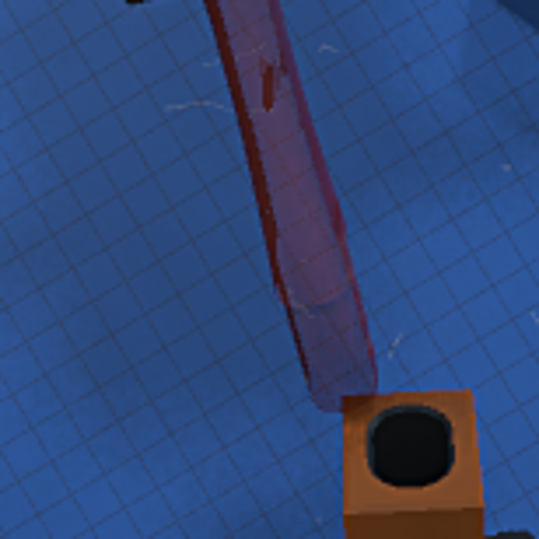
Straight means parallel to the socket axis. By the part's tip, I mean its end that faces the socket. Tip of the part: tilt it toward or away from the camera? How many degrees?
Away, 5°
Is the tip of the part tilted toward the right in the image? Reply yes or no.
yes
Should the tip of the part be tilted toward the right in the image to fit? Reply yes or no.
no
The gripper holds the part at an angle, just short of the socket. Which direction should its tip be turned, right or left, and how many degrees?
Left, 8 degrees
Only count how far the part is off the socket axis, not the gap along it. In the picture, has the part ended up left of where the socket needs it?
Yes
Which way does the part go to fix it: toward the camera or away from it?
Toward the camera, 6.6 mm.
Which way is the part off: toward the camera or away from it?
Away from the camera, 6.6 mm.
